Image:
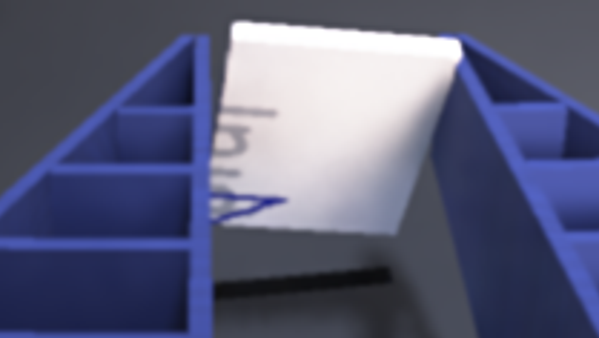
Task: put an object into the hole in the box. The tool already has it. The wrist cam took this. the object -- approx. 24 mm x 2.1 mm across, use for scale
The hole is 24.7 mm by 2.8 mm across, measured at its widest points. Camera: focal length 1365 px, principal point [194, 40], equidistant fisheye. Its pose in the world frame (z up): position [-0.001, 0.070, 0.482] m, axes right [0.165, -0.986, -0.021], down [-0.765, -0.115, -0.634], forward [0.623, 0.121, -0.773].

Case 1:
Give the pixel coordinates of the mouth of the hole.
[296, 283]
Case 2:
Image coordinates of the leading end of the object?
[298, 222]
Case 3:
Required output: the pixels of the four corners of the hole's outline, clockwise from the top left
[198, 283], [389, 265], [393, 283], [200, 301]
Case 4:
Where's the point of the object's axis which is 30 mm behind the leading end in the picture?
[344, 51]
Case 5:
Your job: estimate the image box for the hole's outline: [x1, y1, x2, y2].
[198, 265, 393, 301]
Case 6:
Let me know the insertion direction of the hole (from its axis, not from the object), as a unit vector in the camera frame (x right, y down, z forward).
[0.03, 0.71, 0.71]
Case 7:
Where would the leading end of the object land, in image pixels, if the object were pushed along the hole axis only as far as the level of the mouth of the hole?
[295, 276]
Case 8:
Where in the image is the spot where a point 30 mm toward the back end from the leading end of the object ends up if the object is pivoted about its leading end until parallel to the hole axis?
[305, 49]
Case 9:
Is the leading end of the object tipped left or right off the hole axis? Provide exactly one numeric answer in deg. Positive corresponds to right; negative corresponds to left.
-8
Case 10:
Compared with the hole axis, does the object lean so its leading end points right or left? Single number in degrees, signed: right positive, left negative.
-8
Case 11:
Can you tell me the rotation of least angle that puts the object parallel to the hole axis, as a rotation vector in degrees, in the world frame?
[-8, -1, 1]
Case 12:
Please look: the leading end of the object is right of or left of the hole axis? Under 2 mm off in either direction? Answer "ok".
ok
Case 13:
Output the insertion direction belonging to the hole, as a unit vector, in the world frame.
[-0.09, -0.02, -1.00]
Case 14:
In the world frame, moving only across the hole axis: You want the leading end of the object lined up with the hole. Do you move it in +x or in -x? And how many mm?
-x, 1.1 mm
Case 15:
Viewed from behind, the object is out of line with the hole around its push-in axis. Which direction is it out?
Clockwise
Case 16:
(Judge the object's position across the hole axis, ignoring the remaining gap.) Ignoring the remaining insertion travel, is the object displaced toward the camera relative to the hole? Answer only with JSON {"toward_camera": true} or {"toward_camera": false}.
{"toward_camera": false}
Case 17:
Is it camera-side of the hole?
No.
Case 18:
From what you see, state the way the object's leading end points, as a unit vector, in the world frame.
[-0.11, 0.11, -0.99]
